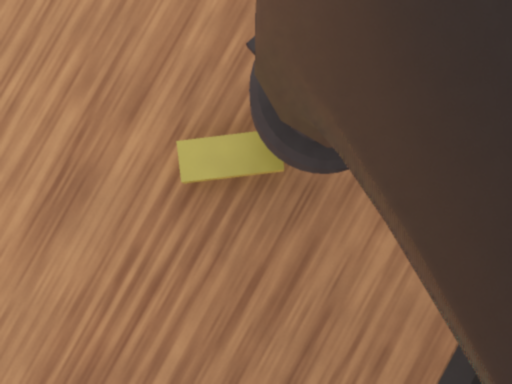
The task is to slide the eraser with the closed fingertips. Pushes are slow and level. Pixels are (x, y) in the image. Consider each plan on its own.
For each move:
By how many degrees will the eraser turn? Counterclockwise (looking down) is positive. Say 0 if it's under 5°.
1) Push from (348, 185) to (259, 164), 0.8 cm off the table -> 0
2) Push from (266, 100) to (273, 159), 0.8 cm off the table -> -36
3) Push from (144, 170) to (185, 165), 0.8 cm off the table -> 0
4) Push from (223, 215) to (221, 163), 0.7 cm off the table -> -28
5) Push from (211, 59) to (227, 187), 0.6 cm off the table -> 34
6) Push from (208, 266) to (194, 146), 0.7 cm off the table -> -43
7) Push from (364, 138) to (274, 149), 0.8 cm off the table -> 0
